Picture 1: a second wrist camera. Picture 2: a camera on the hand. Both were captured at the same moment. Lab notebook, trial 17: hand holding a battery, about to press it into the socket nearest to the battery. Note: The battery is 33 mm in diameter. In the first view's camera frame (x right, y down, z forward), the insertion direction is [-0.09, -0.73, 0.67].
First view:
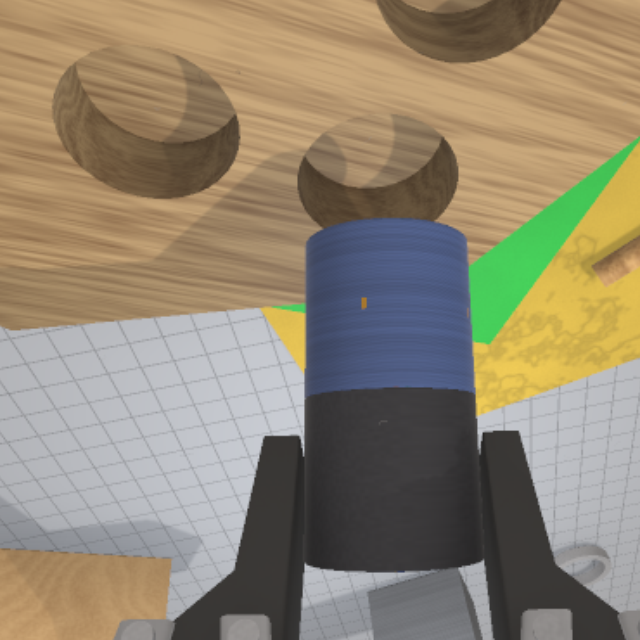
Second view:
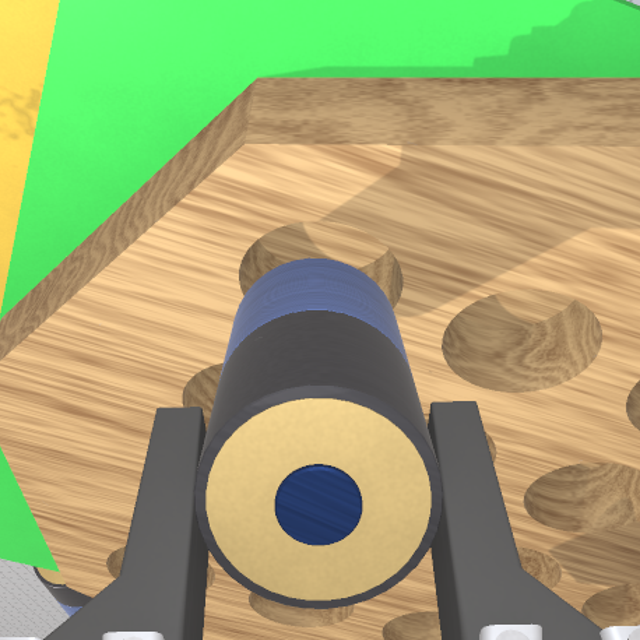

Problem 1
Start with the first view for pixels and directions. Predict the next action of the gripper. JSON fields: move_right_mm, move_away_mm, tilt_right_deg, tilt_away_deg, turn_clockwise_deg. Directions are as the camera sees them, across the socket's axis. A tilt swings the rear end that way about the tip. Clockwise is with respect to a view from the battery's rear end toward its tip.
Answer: {"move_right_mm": 0.1, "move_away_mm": -2.2, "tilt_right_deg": 6, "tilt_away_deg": -28, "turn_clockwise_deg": 0}
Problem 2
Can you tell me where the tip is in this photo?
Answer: x=386, y=244
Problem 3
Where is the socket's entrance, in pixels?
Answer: x=378, y=183
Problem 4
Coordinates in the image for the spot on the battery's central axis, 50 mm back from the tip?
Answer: x=392, y=498
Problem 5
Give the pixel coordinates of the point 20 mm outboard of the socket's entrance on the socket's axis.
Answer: x=386, y=245
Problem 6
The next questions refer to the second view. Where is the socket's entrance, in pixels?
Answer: x=320, y=282
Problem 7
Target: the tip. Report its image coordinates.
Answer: x=315, y=336
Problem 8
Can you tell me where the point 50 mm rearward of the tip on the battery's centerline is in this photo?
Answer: x=317, y=461
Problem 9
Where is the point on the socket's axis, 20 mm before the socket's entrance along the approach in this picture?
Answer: x=315, y=354
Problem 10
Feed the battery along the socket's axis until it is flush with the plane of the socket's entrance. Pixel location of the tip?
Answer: x=319, y=275
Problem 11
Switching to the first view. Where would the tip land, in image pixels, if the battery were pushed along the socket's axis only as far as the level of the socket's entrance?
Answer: x=379, y=191
